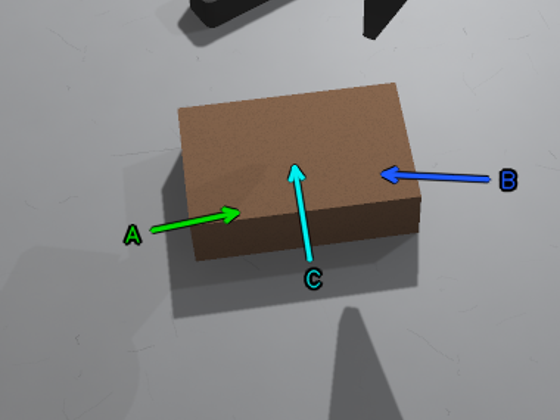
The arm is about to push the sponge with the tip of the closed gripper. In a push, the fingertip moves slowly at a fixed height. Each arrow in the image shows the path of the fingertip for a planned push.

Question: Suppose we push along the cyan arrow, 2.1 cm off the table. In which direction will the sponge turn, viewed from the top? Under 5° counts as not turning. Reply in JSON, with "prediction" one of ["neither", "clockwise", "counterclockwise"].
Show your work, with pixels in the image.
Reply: The push goes from [309, 259] to [294, 167].
In the image, it goes mostly up.
The center of mass is at [297, 170]. Projected to the push's height, it's at [297, 162].
The push's line passes through the center of mass.
Pushing up, through the center of mass, slides it with almost no turn.
Answer: {"prediction": "neither"}
